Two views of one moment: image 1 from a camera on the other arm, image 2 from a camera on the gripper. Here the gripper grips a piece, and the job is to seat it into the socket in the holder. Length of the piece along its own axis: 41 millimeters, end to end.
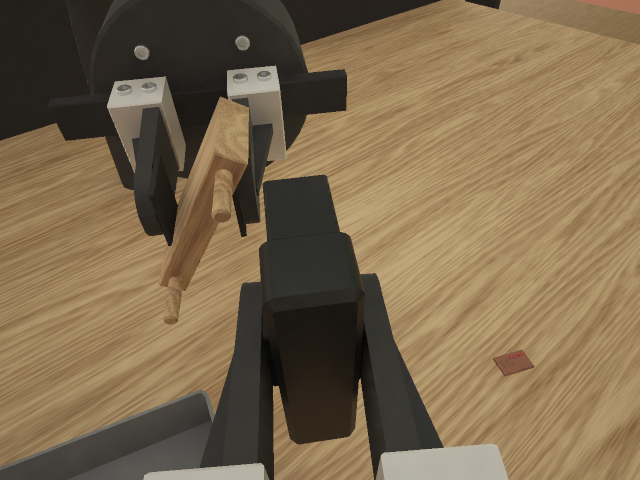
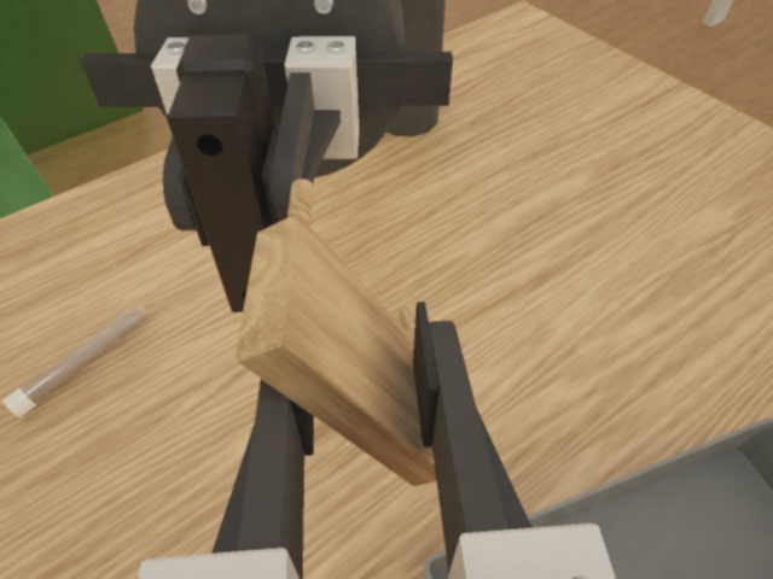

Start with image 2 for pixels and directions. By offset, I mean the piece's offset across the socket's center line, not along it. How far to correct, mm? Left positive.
27 mm
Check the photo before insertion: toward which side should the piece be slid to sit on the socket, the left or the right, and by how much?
The left, 27 mm
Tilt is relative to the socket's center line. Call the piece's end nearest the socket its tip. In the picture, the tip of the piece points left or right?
right
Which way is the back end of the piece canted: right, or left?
It's canted left.
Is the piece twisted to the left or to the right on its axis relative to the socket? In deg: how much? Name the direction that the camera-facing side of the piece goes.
left, 29.3 deg
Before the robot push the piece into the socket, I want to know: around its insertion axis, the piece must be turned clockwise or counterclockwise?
Clockwise
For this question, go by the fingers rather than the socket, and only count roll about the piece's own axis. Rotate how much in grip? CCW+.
-29.3°
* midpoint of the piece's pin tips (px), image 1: (192, 275)
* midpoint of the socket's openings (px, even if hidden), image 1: (302, 267)
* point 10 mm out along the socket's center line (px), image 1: (298, 236)
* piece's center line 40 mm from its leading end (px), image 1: (204, 174)
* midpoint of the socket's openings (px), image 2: (233, 231)
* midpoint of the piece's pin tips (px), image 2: (361, 254)
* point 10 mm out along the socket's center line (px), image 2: (227, 264)
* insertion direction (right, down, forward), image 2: [-0.06, -0.74, 0.67]
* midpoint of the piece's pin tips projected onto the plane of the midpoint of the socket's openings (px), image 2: (360, 238)
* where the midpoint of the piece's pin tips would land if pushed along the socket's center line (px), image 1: (191, 291)
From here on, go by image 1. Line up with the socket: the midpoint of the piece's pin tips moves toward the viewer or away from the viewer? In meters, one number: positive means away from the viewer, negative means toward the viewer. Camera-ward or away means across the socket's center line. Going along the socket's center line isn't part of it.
-0.007
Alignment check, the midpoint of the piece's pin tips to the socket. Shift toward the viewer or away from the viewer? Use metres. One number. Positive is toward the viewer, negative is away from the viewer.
0.007
